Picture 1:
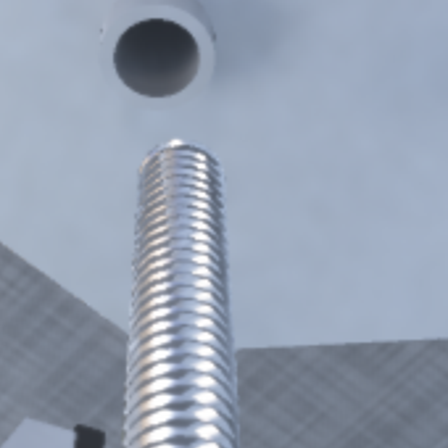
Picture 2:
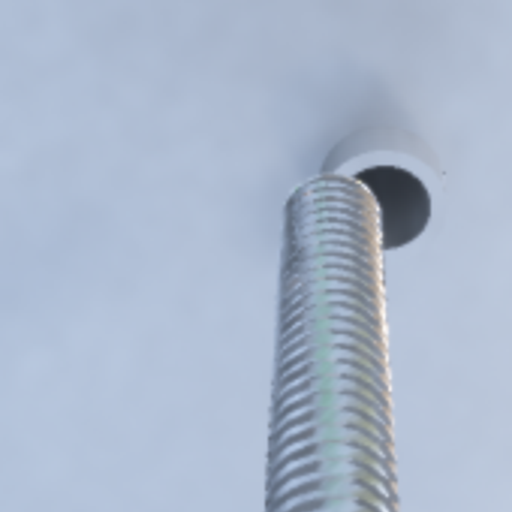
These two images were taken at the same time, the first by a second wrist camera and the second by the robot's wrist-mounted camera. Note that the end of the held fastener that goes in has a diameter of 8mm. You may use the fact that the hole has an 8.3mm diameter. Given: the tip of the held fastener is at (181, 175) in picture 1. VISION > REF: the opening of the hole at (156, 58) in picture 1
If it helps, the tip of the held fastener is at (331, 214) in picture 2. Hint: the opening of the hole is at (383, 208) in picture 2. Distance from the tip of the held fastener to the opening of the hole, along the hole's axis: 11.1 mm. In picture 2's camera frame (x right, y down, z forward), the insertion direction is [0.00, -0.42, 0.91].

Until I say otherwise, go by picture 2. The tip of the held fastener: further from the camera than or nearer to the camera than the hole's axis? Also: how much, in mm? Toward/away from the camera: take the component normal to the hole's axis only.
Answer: nearer, 6 mm

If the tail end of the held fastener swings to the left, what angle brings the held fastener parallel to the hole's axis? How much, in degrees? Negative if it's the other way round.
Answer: 0

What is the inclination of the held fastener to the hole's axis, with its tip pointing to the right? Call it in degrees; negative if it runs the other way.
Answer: 0

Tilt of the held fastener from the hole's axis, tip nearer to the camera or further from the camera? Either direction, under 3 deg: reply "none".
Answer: none
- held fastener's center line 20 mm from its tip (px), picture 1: (181, 301)
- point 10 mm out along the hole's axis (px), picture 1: (154, 104)
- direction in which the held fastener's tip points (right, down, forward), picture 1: [0.00, -0.42, 0.91]
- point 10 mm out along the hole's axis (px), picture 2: (387, 266)
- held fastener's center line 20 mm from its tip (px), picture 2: (331, 357)
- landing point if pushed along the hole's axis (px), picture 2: (331, 152)
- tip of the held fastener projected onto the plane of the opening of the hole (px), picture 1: (181, 120)

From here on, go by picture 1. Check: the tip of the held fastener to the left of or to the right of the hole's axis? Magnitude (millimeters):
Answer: right, 3 mm

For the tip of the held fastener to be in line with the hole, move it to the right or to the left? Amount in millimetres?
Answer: left, 3 mm
